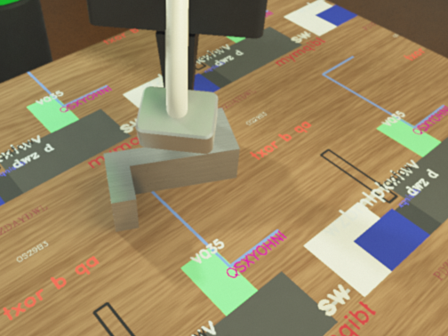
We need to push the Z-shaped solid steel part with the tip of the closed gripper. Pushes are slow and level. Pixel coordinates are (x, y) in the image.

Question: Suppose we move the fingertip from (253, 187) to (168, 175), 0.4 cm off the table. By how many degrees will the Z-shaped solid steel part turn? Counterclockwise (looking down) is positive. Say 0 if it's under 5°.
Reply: 13
